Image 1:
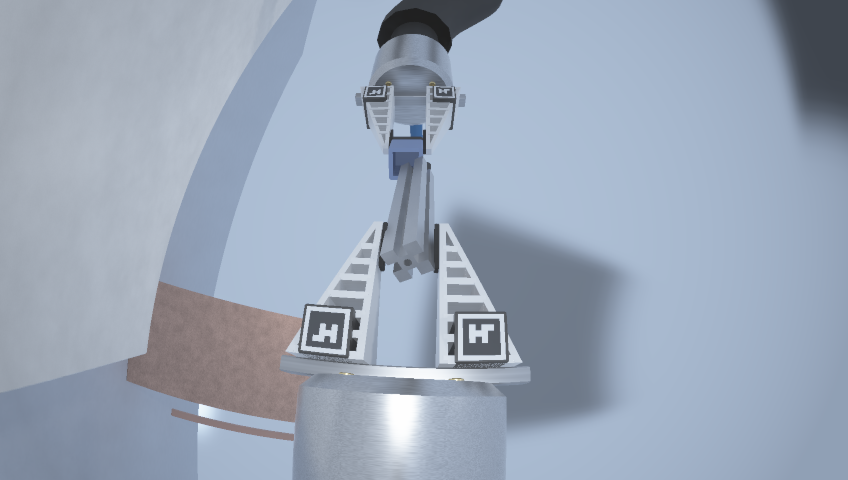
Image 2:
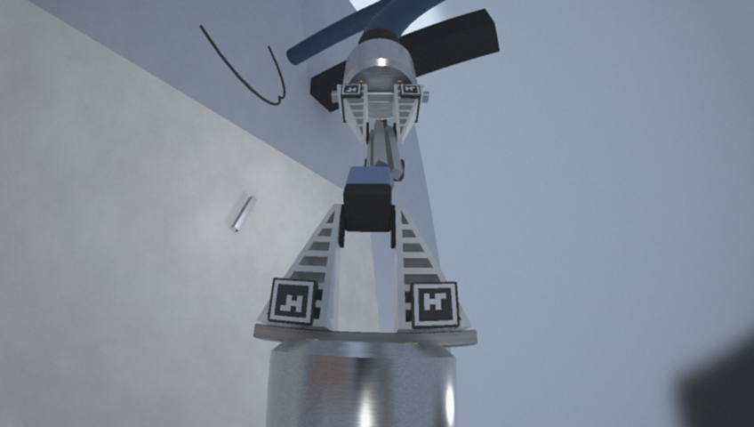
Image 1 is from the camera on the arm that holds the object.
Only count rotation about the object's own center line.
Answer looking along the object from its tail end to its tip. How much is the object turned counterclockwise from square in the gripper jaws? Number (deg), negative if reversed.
28
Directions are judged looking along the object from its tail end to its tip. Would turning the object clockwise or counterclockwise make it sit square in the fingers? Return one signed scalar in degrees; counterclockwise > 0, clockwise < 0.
-28
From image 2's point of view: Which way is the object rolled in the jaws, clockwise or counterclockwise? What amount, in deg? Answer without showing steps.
28° clockwise
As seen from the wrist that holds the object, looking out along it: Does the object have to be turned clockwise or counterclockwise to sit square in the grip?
Clockwise
